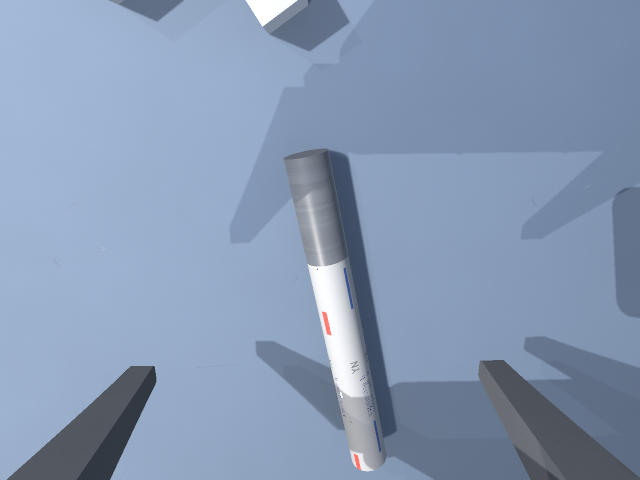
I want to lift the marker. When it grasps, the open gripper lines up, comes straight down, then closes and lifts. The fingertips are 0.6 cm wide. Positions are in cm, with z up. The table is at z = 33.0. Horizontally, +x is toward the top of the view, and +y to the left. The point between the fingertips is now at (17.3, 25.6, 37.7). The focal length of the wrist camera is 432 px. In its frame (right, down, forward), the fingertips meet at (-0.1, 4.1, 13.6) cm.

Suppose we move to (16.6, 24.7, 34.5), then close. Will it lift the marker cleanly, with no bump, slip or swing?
No
